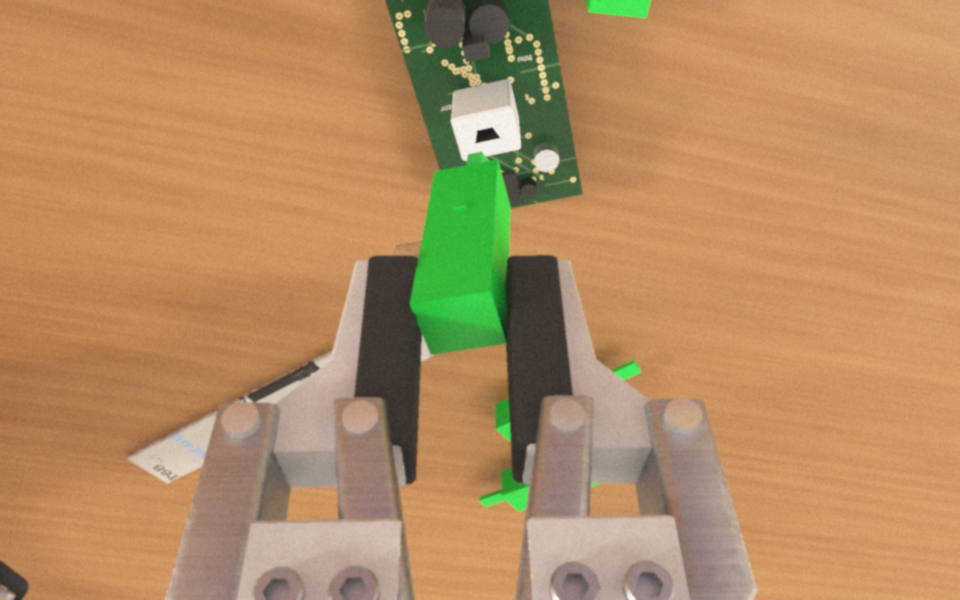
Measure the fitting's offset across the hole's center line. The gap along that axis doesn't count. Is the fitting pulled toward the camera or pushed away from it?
pushed
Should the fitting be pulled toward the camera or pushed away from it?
pulled
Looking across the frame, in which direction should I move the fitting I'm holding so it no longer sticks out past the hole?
To the right.
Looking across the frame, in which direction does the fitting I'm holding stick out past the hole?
To the left.
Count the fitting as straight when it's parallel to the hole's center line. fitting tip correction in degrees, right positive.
-2.4
